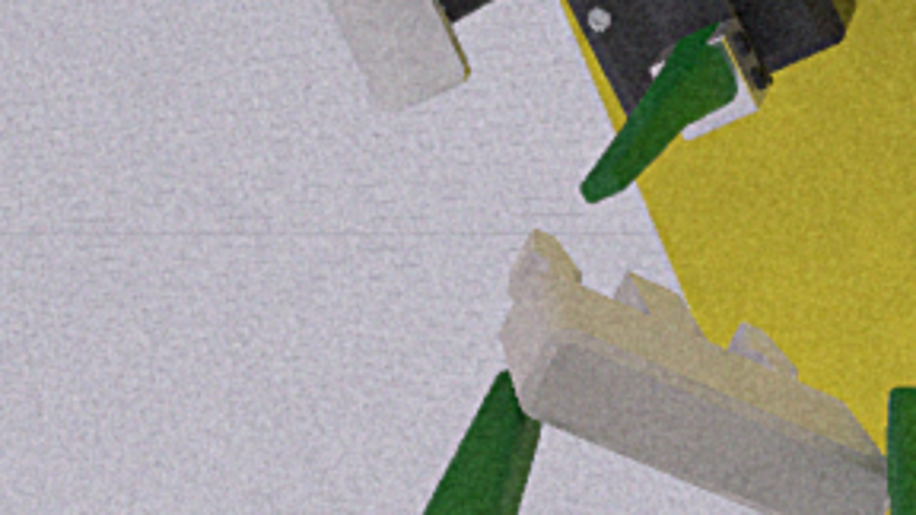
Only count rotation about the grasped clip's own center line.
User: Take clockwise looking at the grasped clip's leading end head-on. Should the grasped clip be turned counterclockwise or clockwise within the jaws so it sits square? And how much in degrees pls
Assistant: 26 degrees clockwise
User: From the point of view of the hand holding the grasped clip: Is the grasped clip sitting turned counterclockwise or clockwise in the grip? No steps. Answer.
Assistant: clockwise
